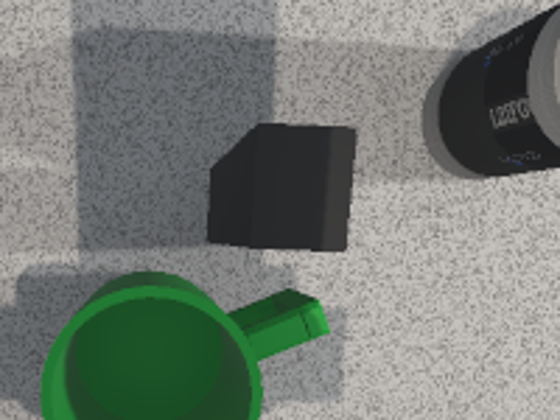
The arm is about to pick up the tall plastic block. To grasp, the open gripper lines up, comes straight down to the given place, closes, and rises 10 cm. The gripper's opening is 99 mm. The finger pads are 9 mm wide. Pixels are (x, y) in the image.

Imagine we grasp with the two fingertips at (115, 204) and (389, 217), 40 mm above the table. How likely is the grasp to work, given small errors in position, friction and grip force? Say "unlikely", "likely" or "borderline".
likely
